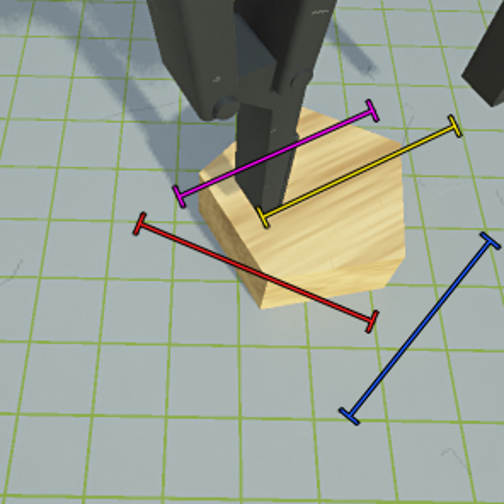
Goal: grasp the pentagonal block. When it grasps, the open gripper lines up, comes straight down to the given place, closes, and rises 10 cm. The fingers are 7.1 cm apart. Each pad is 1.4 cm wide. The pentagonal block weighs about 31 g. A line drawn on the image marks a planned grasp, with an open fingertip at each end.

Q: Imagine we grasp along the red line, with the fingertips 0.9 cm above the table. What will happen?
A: It slips out as the fingers close.
